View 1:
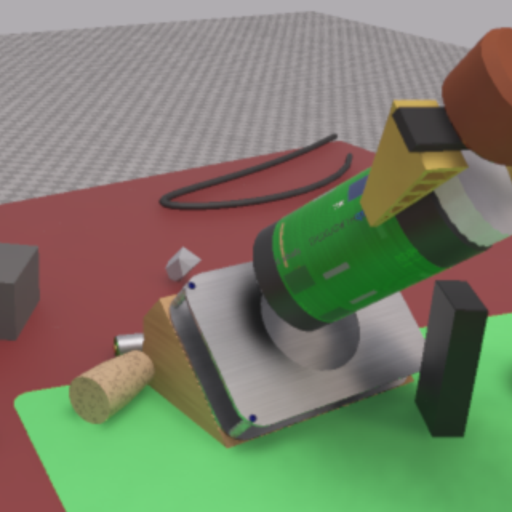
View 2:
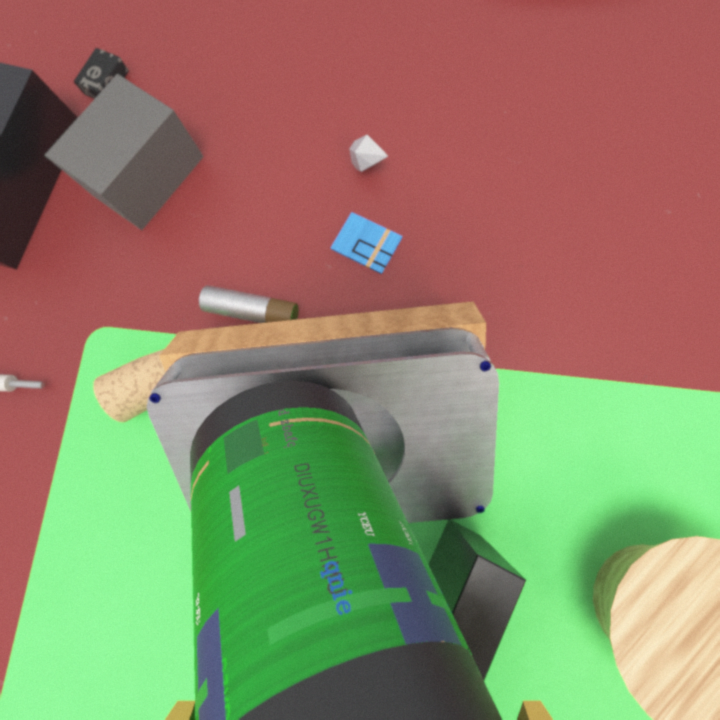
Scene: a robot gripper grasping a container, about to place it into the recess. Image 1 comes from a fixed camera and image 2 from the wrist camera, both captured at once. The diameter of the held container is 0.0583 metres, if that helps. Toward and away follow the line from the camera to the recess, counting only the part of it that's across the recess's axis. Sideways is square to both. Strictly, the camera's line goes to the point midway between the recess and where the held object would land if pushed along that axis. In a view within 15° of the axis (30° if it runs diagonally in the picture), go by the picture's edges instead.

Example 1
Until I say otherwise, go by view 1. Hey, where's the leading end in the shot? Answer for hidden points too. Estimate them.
[289, 279]

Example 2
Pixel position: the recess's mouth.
[311, 318]

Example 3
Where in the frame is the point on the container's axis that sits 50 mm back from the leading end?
[366, 239]

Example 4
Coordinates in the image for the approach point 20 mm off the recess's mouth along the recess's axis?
[331, 301]

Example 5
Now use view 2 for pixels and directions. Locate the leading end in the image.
[278, 445]

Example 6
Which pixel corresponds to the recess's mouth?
[330, 451]

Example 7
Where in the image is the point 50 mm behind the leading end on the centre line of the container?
[310, 575]

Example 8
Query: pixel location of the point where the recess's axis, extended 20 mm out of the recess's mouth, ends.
[327, 488]

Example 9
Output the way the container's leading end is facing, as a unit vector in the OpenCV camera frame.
[-0.32, -0.55, 0.77]

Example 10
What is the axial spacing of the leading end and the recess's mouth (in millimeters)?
15.8 mm

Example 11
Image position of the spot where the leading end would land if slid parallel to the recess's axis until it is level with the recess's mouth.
[285, 418]

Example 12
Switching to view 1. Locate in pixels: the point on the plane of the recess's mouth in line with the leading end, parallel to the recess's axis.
[274, 293]

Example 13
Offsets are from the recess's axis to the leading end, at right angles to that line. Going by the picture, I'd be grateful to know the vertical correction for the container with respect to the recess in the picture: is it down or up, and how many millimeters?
Down, 22.5 mm

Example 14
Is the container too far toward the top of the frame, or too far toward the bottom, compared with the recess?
Too far toward the top

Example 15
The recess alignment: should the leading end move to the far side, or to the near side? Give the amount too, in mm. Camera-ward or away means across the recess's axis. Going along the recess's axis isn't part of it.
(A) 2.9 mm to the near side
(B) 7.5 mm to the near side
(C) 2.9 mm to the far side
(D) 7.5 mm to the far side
D

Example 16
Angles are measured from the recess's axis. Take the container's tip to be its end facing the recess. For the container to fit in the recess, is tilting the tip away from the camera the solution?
Yes

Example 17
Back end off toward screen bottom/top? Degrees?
Toward screen bottom, 12.8°

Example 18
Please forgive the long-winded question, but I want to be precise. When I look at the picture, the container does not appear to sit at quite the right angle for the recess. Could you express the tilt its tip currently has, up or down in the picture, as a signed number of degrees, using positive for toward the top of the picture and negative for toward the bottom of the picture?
+12.8°

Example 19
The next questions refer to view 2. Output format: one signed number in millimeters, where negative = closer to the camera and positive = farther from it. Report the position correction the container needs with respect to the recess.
13.3

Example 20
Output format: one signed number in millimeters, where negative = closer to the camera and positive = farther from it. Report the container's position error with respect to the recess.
-13.3
